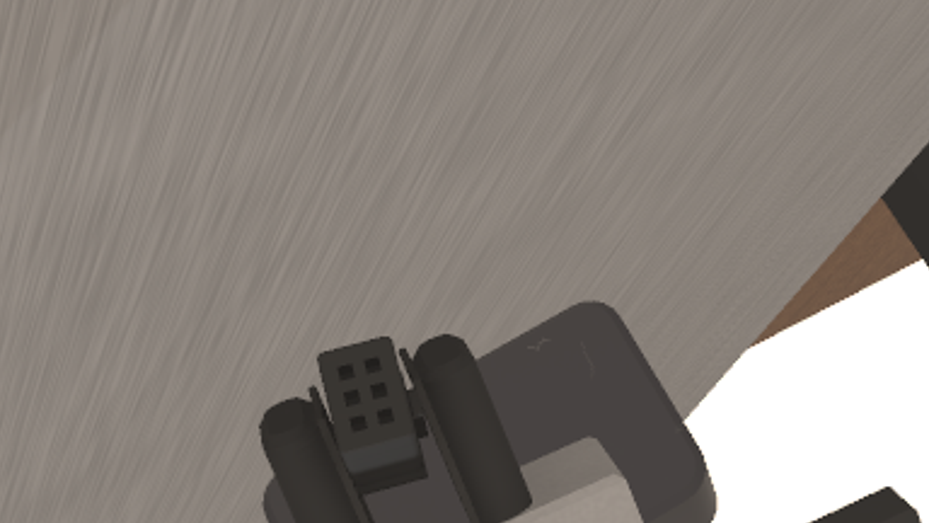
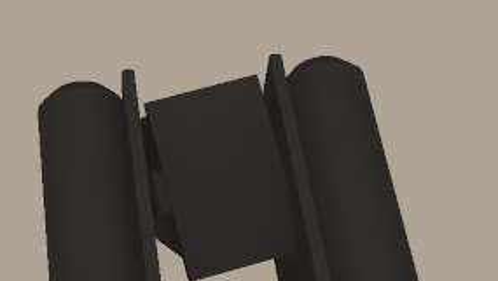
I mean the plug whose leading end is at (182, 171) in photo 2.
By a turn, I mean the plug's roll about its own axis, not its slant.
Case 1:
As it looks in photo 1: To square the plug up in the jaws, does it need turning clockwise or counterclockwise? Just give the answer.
Counterclockwise
